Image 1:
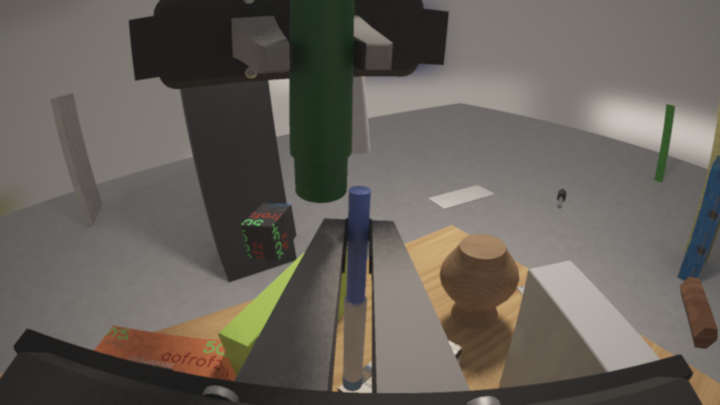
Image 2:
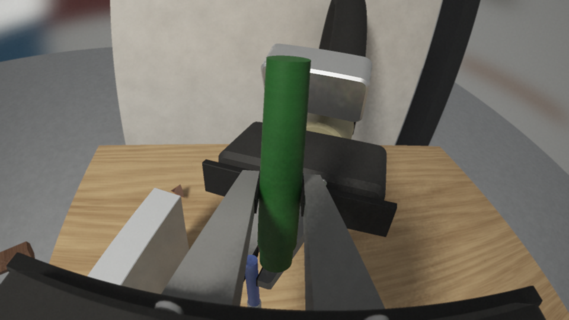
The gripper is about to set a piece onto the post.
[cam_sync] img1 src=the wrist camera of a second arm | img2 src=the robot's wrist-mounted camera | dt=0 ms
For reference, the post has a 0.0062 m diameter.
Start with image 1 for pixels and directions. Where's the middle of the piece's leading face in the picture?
(321, 190)

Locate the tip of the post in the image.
(359, 190)

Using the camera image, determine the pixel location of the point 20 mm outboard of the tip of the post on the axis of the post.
(362, 118)

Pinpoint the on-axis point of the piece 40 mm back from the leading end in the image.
(321, 36)

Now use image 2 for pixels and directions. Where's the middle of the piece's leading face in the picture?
(275, 260)

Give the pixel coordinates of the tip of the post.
(250, 260)

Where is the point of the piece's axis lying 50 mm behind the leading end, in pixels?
(282, 156)

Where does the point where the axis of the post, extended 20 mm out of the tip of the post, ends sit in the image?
(248, 229)

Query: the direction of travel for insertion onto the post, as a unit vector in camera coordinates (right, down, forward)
[-0.03, 0.83, 0.55]

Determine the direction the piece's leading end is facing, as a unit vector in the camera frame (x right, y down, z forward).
[-0.06, 0.88, 0.47]

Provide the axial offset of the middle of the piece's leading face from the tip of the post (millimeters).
0.8 mm

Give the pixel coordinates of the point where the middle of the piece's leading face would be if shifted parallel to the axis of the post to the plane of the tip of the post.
(275, 261)

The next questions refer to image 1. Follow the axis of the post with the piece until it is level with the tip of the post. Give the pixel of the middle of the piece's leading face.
(321, 193)

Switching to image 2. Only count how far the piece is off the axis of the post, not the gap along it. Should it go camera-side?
No.

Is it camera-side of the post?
Yes.

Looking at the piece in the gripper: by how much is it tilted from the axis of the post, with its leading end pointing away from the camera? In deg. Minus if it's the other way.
-6

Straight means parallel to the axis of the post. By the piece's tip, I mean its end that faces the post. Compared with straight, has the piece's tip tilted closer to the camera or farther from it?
Closer to the camera.

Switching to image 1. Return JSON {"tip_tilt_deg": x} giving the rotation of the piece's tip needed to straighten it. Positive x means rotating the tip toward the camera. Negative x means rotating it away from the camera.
{"tip_tilt_deg": 6}

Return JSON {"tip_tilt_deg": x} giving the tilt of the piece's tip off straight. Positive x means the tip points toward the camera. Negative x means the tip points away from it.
{"tip_tilt_deg": -6}

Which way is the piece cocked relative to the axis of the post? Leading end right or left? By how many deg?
0°
